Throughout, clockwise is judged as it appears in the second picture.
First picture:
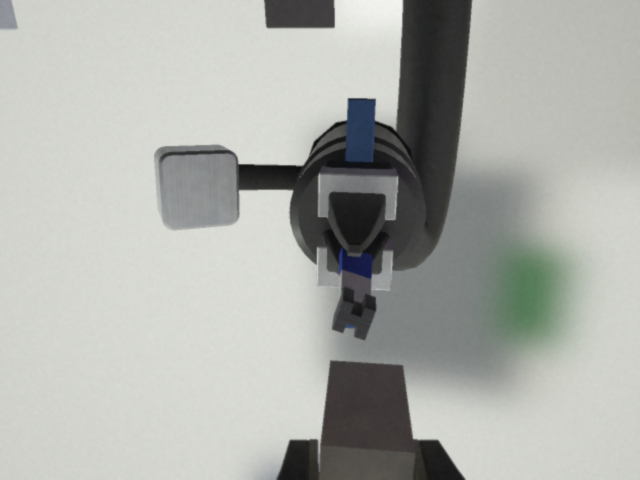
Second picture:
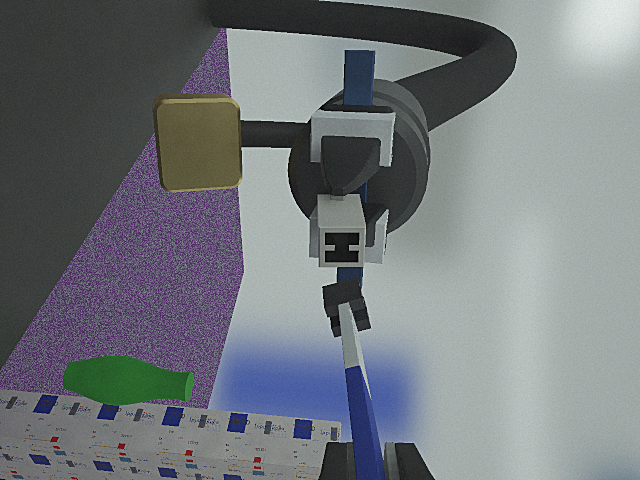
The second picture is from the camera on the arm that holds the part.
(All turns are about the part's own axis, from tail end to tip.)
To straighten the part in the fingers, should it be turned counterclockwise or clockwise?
clockwise

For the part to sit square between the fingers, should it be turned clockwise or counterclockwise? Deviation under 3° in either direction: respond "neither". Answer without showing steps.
clockwise
